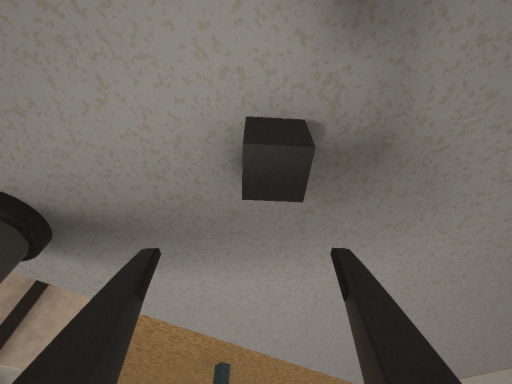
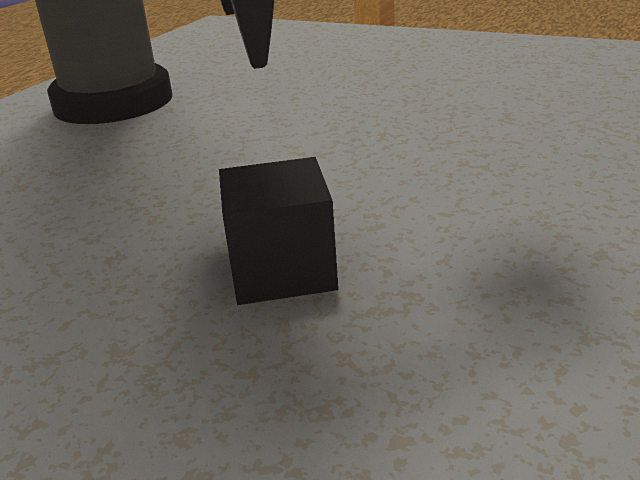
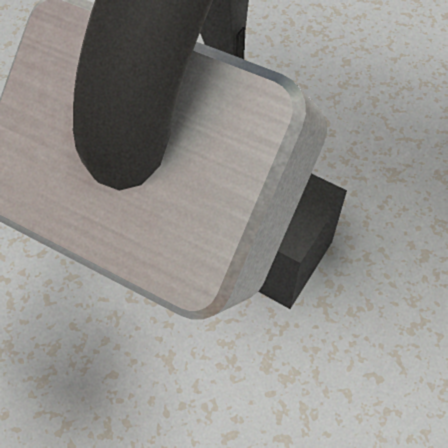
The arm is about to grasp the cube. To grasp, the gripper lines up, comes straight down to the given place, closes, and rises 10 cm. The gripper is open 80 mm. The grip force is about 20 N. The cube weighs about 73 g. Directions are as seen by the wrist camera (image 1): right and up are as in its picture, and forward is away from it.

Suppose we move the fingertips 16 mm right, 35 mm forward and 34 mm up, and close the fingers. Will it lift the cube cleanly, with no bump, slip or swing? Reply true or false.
false

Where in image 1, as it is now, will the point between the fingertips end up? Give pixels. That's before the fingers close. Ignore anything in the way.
(273, 181)

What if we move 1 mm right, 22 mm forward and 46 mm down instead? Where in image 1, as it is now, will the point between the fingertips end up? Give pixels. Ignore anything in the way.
(249, 322)

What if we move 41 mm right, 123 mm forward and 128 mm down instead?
(292, 350)

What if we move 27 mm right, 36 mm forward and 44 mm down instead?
(292, 308)

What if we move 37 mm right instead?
(324, 250)

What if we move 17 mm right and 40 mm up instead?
(280, 165)

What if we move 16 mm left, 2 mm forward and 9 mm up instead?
(210, 230)

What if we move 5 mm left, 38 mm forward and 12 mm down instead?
(240, 254)

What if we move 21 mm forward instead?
(246, 241)
